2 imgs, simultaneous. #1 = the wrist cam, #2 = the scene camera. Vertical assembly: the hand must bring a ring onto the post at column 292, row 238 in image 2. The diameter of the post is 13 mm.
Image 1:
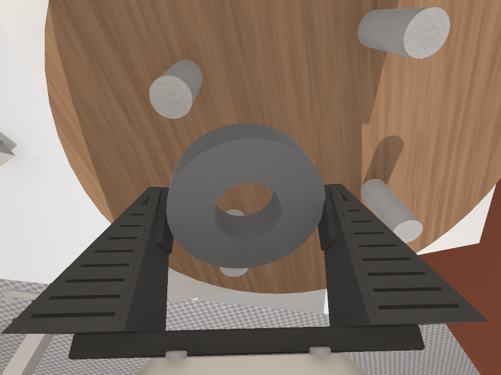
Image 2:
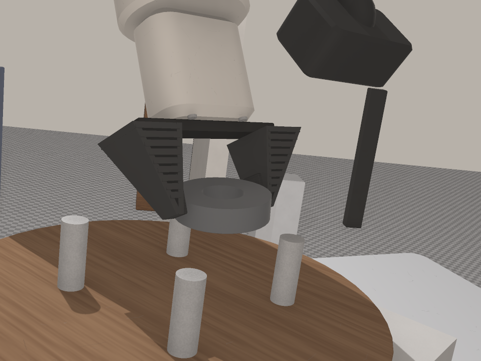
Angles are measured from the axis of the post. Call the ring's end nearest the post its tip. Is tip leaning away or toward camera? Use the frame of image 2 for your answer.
away
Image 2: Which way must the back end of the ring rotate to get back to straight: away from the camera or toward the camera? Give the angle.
Away from the camera, 3°
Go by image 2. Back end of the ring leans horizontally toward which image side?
Left
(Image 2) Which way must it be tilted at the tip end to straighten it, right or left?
left
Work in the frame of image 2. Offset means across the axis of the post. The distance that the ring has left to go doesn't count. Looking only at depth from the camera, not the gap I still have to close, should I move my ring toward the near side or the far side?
Toward the near side.
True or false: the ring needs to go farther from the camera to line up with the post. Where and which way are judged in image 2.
False
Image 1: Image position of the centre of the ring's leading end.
[243, 191]
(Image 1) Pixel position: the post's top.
[171, 98]
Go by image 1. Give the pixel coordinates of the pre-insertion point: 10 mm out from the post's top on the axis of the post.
[164, 107]
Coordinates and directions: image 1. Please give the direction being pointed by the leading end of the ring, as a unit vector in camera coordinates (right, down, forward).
[-0.14, -0.53, 0.84]
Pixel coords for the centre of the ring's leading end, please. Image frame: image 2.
[221, 215]
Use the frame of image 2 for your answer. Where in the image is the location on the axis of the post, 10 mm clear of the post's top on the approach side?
[295, 219]
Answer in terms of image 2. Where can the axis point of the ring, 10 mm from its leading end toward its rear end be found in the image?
[222, 197]
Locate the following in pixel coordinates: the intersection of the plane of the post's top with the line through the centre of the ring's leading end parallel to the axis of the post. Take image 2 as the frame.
[220, 221]
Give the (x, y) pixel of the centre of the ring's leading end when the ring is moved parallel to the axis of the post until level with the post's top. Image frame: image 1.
[243, 185]
